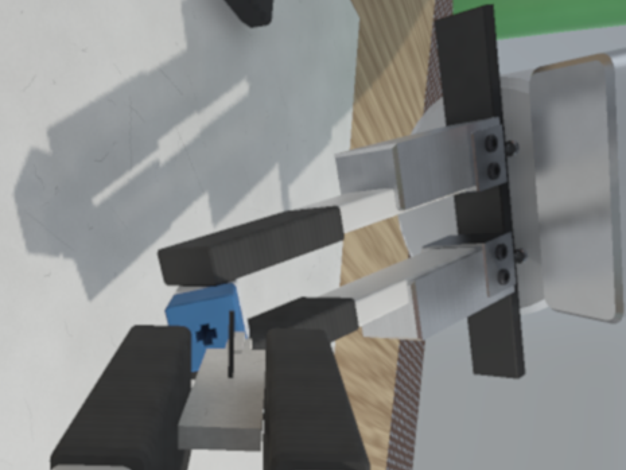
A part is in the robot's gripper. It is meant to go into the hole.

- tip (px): (240, 342)
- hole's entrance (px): (205, 334)
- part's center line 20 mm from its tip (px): (233, 371)
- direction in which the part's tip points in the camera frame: [0.03, -0.31, 0.95]
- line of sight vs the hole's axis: 15°
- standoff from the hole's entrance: 15.6 mm
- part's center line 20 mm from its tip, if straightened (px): (235, 374)
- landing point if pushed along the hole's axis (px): (242, 322)
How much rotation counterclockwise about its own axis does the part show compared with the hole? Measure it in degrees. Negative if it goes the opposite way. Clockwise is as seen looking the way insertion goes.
-13
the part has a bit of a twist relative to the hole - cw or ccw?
cw
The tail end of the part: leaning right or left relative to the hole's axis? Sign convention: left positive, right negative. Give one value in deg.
1
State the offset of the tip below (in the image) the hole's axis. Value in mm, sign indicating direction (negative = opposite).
-2.7
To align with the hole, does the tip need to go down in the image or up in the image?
down
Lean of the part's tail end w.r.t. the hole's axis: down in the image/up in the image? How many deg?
1° up
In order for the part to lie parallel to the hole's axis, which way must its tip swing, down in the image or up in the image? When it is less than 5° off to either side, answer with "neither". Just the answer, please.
neither
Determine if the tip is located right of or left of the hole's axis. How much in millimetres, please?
7.6 mm right
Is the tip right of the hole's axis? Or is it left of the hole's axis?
right
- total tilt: 2°
